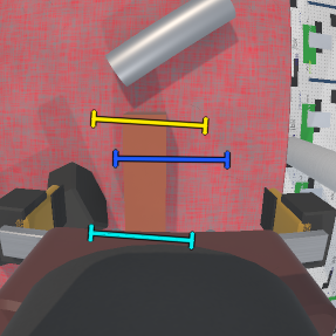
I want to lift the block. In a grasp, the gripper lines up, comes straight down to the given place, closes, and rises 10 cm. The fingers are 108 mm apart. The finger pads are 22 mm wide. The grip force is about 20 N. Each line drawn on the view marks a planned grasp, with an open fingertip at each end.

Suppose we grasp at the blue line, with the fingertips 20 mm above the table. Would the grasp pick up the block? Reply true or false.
true
